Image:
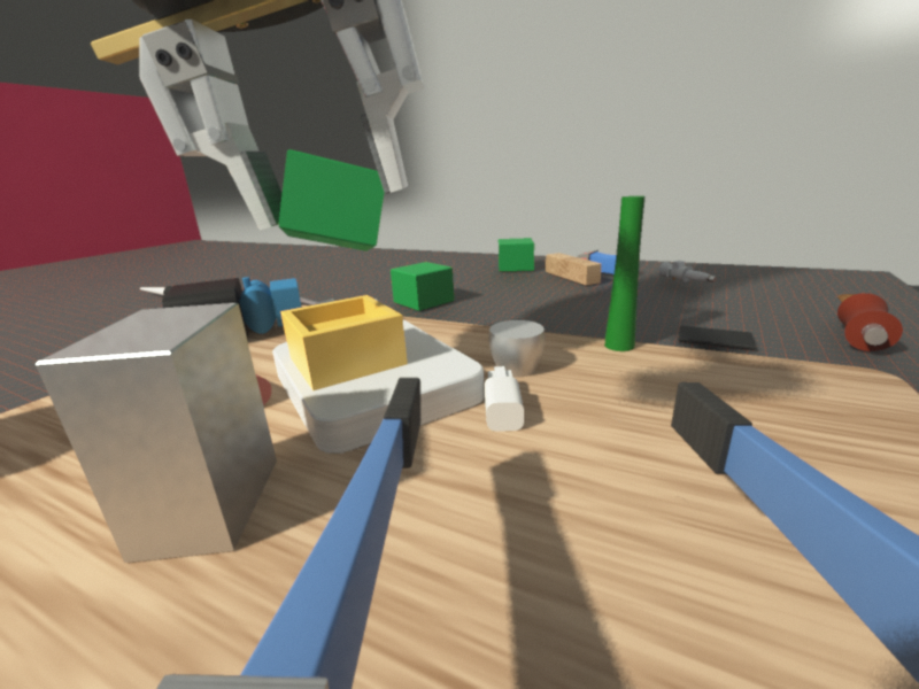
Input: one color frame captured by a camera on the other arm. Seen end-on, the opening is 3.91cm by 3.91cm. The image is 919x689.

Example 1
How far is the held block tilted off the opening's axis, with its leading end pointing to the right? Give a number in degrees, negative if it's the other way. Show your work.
Leading end at (328, 241)
30 mm back along its center line: (337, 172)
If it were straight, that would be at (317, 169)
The difference has a component of 20.0 px to the right
At about 2.4 px/mm, that's 20.0 / 2.4 = 8.3 mm
Its tail end leans asin(8.3 / 30) = 16° that way, so its leading end points to the left
Answer: -16
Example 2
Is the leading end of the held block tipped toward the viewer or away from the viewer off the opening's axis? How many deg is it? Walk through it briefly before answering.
If it were straight, the held block would be seen about 83° from end-on
It's seen about 94° from end-on
Its tail end leans 94 - 83 = 11° away from the viewer, so its leading end points toward the viewer
Answer: toward, 11 degrees
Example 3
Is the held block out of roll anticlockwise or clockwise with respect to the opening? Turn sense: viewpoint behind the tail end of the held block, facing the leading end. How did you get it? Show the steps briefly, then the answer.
Across its leading end, its midline runs from (284, 233) to (370, 249)
Matched to the opening, that would run from (285, 232) to (367, 249)
So it's rolled about 16° clockwise
Answer: clockwise
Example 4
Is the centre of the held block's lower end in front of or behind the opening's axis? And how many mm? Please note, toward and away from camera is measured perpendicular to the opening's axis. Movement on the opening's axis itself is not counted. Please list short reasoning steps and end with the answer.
Leading end at (328, 241), opening at (339, 312)
Gap along the axis ≈ 36.6 mm
Pushed straight in, it lands at (340, 319)
Its miss has a component of 6.6 px toward the viewer
Scale that way ≈ 0.58 px/mm
Offset = 6.6 / 0.58 = 11.4 mm
Answer: in front, 11.4 mm
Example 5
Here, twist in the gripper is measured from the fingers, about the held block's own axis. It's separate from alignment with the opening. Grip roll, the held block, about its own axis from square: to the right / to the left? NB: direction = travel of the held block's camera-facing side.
right
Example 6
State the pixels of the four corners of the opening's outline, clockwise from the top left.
(290, 311), (363, 297), (391, 314), (309, 331)
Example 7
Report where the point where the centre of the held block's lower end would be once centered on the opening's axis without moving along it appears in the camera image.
(327, 238)
